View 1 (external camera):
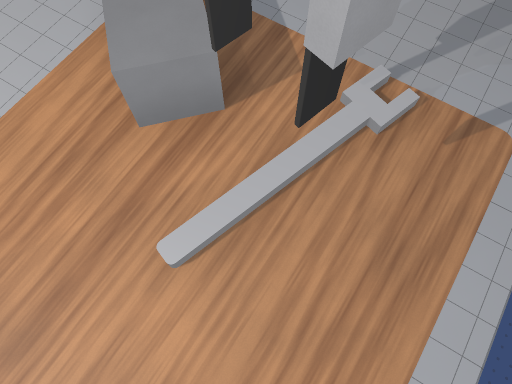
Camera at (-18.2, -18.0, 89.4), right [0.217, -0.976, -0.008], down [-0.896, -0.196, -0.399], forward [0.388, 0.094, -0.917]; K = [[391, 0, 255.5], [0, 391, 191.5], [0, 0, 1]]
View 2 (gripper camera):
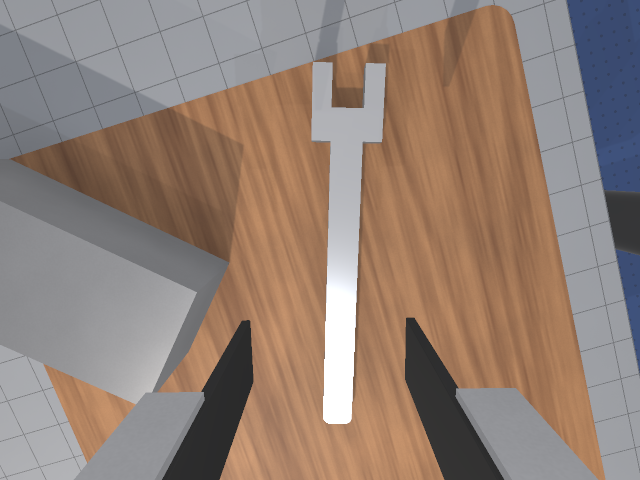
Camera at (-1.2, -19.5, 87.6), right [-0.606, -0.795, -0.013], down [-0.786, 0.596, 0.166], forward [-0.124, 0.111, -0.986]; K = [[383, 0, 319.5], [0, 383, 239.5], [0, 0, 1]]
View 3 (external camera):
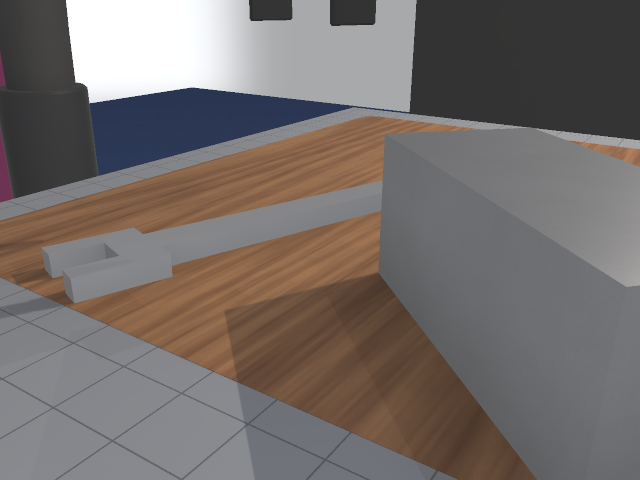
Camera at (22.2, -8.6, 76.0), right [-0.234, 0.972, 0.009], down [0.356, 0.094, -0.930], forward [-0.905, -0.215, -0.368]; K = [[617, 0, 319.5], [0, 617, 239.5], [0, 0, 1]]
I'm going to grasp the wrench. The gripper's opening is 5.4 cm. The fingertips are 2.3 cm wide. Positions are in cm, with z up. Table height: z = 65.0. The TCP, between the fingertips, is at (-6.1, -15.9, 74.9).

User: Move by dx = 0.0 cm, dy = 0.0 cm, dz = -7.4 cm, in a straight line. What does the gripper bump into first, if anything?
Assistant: Nothing

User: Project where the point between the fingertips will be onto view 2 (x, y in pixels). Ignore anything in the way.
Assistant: (327, 288)
